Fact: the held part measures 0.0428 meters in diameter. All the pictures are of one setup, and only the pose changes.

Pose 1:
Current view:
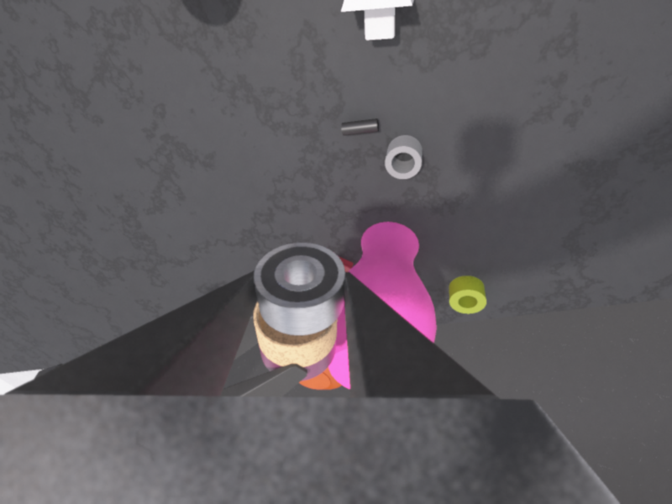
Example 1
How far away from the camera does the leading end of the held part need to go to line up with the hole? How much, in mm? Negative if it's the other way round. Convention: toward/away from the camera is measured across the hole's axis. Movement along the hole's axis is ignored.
13.7
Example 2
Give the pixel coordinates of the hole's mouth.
(295, 311)
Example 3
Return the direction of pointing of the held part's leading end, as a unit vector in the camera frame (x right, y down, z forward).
[-0.01, 0.75, 0.66]

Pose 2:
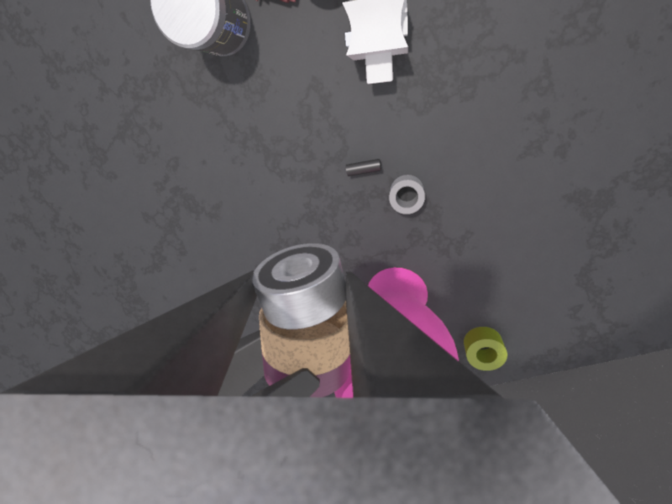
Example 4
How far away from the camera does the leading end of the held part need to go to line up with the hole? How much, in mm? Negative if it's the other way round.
3.9
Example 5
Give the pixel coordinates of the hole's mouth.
(306, 311)
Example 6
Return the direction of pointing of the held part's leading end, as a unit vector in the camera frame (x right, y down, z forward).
[0.21, 0.85, 0.47]

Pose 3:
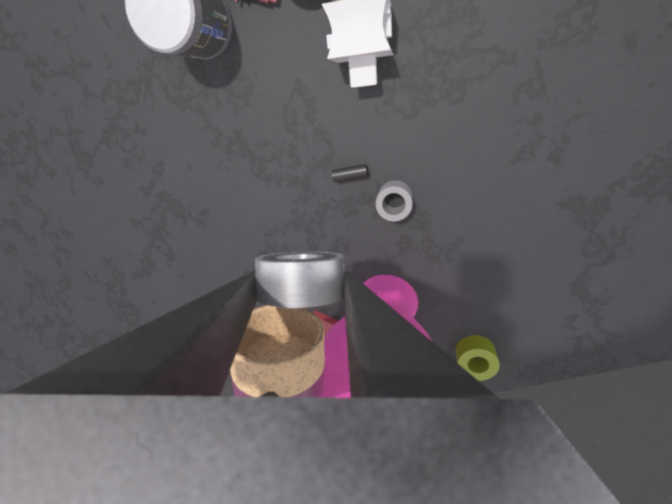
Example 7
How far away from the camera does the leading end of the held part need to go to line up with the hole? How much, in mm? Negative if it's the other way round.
-2.1
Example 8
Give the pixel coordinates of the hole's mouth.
(276, 330)
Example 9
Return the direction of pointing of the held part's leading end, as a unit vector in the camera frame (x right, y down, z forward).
[0.02, 1.00, 0.09]

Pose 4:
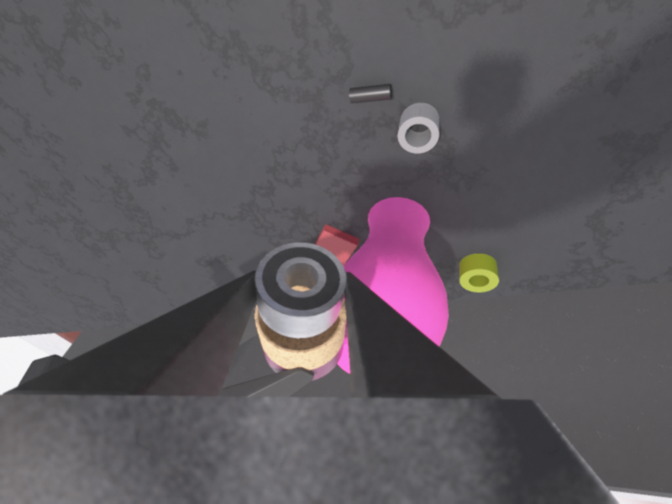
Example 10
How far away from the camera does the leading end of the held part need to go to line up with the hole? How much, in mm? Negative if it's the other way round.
-0.1
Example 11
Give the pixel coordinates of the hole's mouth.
(300, 310)
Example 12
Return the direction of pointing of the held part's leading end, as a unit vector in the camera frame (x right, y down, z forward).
[-0.11, 0.65, 0.75]

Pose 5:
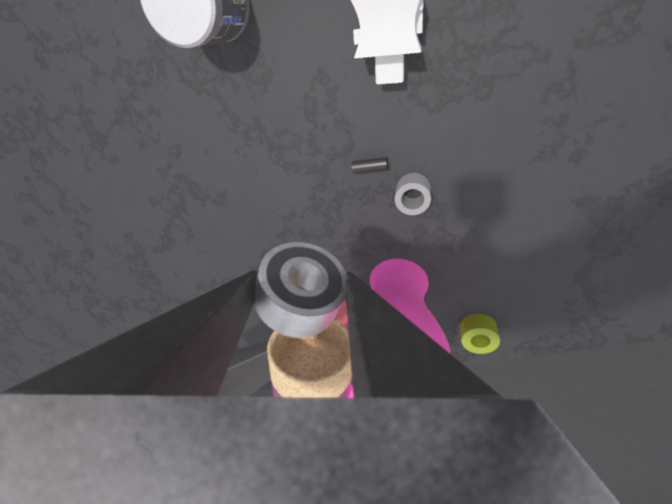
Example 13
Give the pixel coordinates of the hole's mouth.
(310, 344)
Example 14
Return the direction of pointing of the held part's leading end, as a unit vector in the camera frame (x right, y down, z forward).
[-0.27, 0.65, 0.71]

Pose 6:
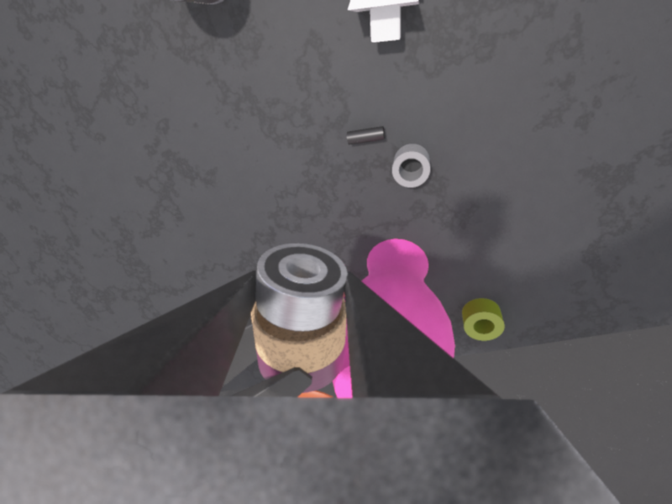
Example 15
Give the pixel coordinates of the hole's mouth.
(299, 307)
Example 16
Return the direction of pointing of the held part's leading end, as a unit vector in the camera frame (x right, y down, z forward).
[-0.16, 0.83, 0.53]

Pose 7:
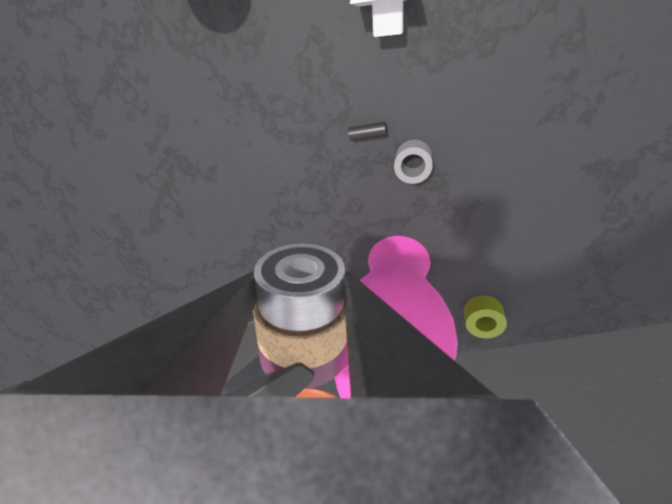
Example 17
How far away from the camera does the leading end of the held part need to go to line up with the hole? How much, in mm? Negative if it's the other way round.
0.0
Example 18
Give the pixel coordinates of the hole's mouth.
(301, 302)
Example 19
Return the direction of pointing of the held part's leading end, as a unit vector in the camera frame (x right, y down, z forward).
[-0.01, 0.84, 0.54]

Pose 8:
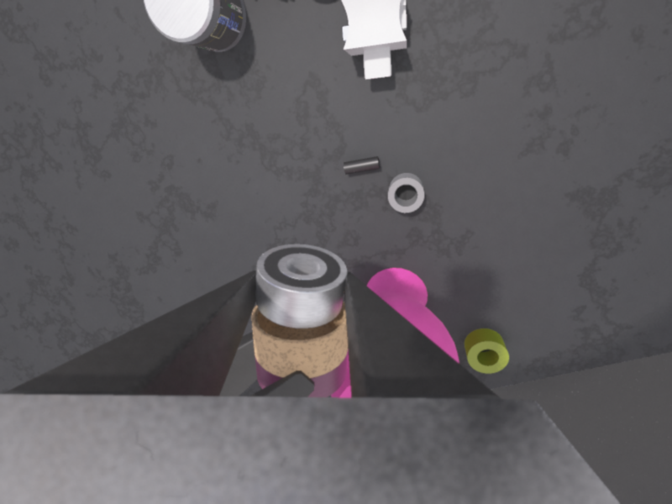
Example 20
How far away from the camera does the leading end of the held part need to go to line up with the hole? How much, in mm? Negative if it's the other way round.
-2.3
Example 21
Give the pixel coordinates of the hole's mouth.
(300, 311)
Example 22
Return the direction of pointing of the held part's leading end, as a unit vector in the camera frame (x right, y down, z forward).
[-0.12, 0.87, 0.47]
